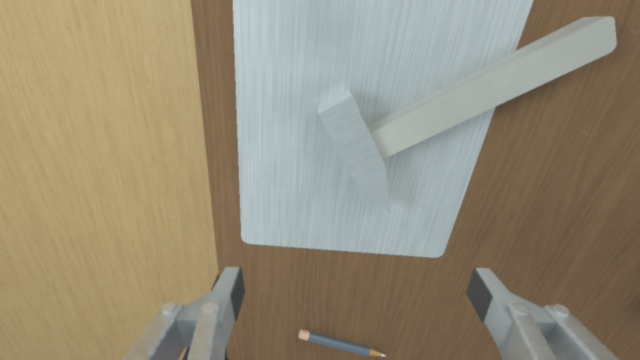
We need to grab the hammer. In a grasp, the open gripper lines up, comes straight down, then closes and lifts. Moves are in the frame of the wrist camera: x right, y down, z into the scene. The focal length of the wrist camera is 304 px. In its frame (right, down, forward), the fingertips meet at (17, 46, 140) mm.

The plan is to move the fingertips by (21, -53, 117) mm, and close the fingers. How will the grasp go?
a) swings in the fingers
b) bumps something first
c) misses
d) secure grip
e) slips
d
